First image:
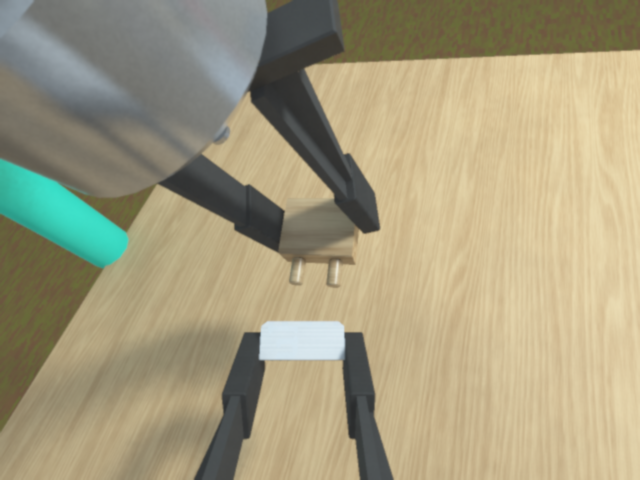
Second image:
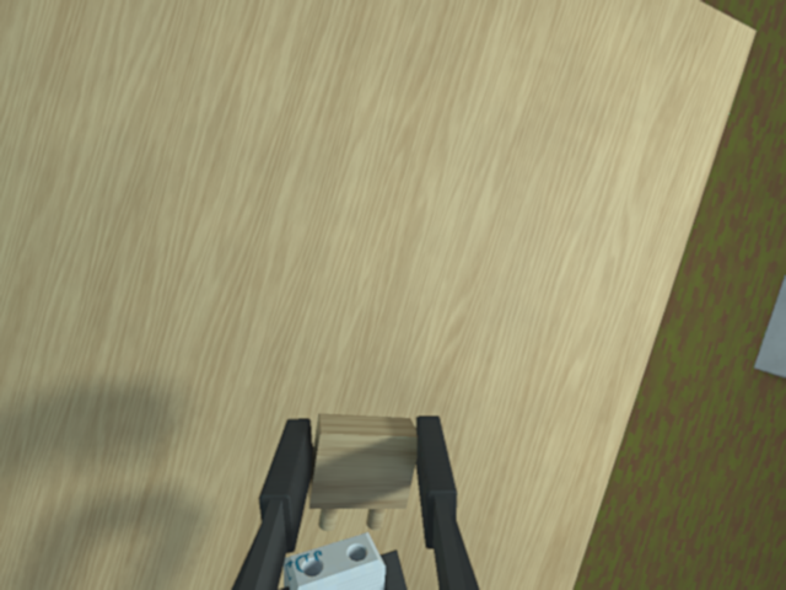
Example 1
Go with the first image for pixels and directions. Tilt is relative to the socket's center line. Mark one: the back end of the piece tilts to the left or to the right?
right
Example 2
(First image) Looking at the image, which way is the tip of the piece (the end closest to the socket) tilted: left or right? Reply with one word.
left
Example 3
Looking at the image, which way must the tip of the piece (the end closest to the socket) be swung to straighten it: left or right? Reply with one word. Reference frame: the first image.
right
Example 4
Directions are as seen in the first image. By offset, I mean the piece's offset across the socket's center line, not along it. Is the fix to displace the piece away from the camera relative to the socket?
Yes
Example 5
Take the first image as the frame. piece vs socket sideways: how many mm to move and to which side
5 mm, left
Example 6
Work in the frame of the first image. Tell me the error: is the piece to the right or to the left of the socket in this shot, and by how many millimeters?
To the right, 5 millimeters
